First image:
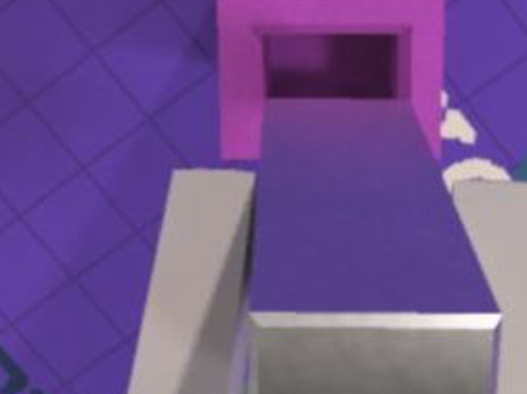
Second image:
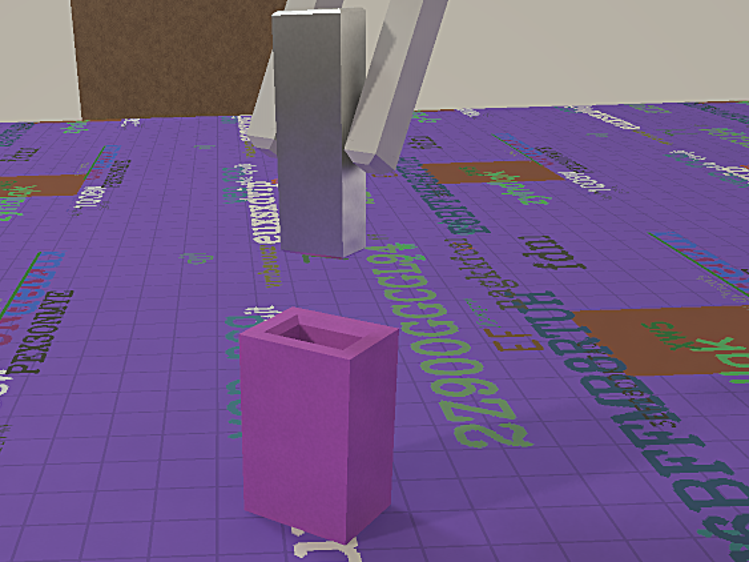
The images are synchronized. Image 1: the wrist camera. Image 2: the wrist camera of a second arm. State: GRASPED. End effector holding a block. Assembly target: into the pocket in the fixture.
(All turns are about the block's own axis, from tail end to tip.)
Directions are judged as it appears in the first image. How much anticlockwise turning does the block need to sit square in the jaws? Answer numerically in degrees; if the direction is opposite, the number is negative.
0
